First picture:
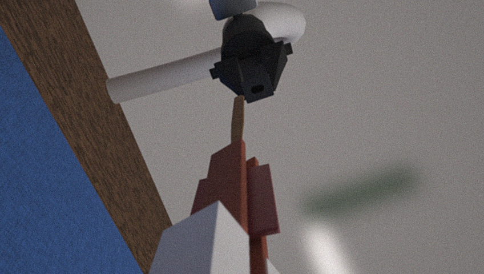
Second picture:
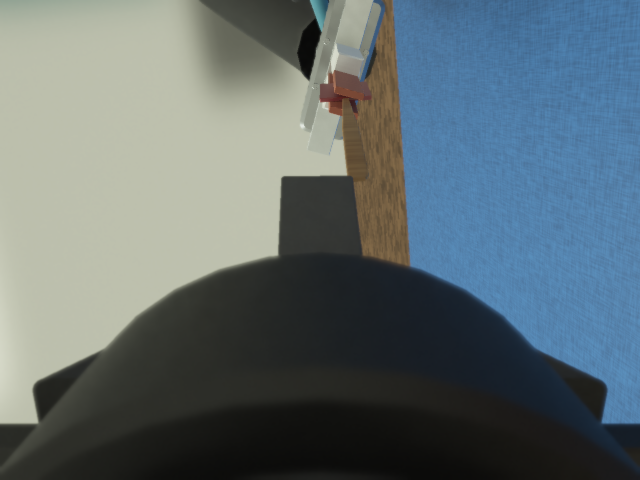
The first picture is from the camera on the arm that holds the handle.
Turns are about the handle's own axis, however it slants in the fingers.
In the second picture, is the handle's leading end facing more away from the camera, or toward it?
toward

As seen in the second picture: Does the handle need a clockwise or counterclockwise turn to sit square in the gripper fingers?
clockwise

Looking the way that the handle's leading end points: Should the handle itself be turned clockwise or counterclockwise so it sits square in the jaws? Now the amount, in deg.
18 deg counterclockwise

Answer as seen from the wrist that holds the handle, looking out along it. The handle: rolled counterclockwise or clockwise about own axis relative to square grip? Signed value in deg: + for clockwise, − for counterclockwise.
18

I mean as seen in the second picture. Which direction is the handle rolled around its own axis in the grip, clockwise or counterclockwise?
counterclockwise
